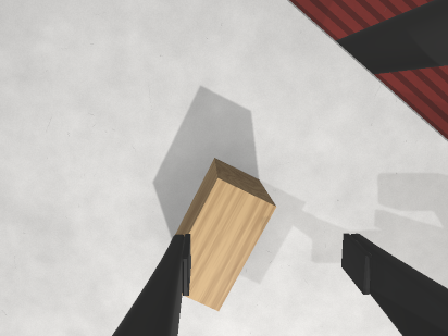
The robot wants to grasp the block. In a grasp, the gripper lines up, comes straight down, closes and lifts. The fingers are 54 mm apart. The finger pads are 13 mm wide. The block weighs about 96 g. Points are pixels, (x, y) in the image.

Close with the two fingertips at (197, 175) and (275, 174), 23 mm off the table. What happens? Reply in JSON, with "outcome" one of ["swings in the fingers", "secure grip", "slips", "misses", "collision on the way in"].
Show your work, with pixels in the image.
Way in: clear.
The fingers overlap it by 32 mm from their tips.
They meet a corner or a slope.
That's too steep for friction to hold.
Answer: {"outcome": "slips"}
